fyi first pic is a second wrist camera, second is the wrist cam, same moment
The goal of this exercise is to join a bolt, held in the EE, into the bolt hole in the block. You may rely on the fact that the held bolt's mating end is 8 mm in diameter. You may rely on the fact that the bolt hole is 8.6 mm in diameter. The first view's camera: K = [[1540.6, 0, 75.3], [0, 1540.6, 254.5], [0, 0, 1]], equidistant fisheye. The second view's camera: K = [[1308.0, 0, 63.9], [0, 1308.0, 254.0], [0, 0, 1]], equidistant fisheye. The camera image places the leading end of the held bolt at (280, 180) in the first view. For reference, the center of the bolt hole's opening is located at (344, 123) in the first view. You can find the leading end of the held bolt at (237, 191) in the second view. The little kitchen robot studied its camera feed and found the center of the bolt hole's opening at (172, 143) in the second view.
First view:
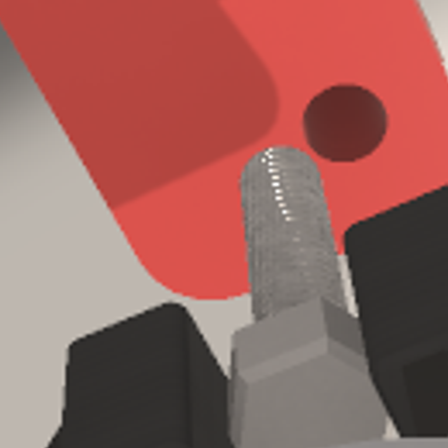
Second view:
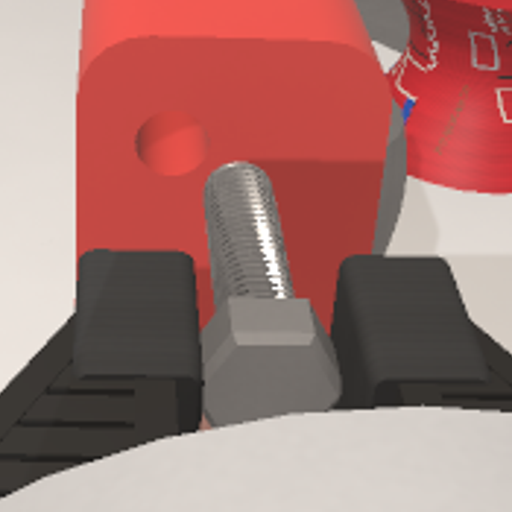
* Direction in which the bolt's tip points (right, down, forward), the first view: [0.04, -0.52, 0.85]
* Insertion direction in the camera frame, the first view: [0.05, -0.50, 0.86]
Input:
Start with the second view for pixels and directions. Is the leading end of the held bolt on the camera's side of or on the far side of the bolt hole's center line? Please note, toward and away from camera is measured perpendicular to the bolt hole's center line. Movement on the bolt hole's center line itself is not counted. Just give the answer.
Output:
Far side
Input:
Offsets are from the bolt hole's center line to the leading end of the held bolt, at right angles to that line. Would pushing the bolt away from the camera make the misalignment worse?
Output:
Yes
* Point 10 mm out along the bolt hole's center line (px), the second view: (175, 186)
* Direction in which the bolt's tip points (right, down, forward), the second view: [0.04, -0.52, 0.85]
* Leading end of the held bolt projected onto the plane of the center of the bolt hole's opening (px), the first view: (274, 141)
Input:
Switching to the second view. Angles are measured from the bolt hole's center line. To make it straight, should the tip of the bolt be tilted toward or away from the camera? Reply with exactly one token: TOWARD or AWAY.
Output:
TOWARD
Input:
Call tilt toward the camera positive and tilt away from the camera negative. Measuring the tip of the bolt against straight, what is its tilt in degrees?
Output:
-1.6°
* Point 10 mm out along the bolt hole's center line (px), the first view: (355, 169)
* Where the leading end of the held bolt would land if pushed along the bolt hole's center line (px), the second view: (232, 154)
